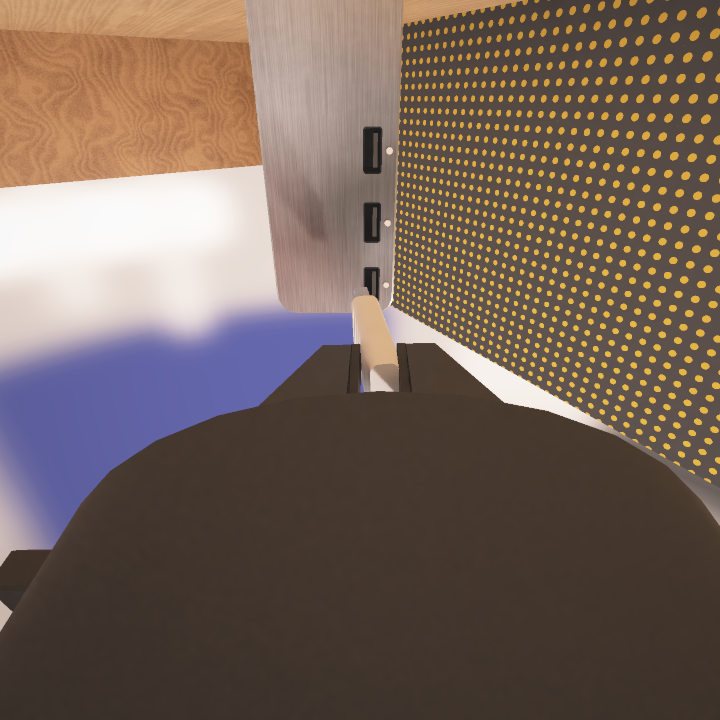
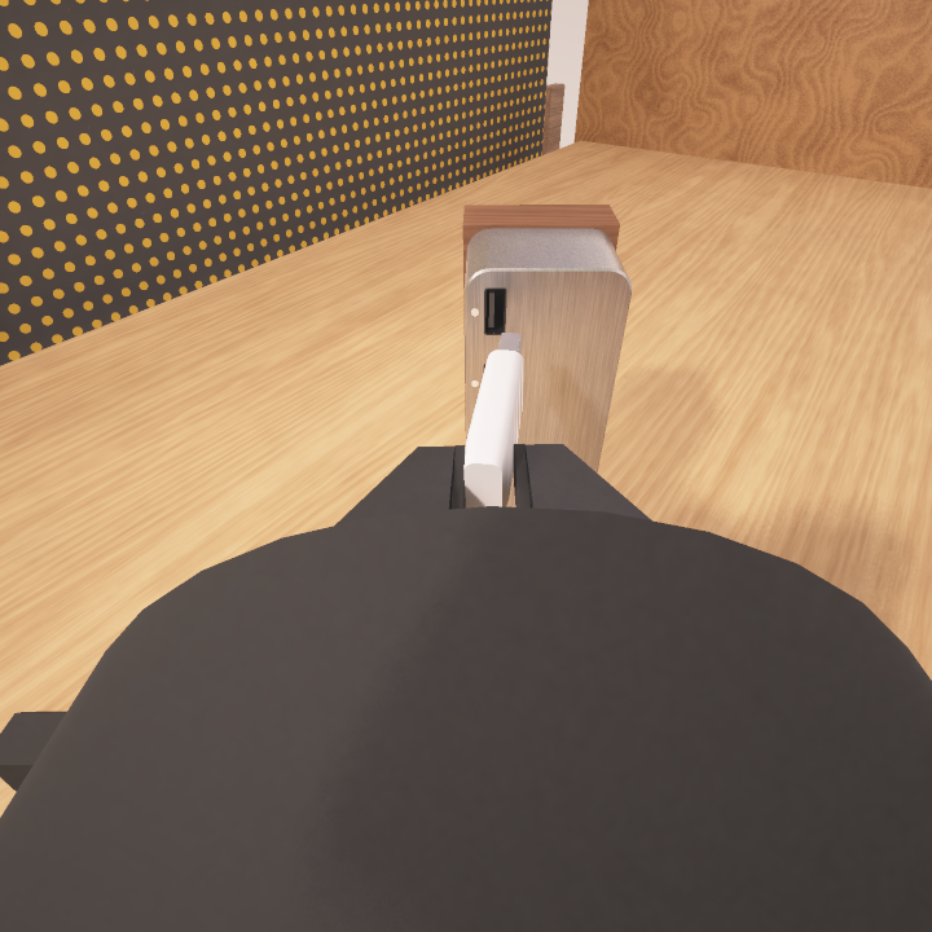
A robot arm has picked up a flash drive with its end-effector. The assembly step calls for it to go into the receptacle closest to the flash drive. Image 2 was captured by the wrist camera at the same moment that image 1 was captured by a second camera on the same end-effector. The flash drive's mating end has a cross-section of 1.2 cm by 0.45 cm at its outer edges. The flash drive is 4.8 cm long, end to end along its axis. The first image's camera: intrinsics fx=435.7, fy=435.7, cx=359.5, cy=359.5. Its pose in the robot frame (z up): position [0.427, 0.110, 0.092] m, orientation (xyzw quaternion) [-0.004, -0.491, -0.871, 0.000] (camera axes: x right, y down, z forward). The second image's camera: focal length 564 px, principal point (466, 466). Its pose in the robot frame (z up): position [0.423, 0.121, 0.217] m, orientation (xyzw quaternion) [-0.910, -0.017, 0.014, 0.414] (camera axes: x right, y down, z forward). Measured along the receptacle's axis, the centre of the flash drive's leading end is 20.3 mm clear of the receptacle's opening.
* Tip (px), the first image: (360, 304)
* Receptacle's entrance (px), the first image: (371, 284)
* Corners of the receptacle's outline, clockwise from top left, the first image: (364, 268), (378, 268), (378, 300), (364, 300)
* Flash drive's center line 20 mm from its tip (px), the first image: (368, 333)
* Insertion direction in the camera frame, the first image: [0.02, -0.52, 0.86]
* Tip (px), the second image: (511, 355)
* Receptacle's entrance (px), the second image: (495, 312)
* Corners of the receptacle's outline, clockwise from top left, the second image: (486, 289), (505, 289), (503, 333), (485, 333)
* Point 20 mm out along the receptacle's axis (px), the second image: (496, 350)
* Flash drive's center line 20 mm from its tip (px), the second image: (501, 403)
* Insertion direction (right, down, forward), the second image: [0.02, -0.66, 0.75]
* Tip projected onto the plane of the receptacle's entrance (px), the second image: (508, 316)
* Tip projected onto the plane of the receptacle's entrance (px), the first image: (361, 281)
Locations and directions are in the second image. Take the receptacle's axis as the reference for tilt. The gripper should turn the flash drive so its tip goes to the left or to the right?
So the tip goes to the left.
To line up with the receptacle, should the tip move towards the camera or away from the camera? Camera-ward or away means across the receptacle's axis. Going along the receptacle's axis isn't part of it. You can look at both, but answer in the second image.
Towards
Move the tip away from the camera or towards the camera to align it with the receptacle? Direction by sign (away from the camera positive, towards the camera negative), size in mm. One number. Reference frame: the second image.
-1
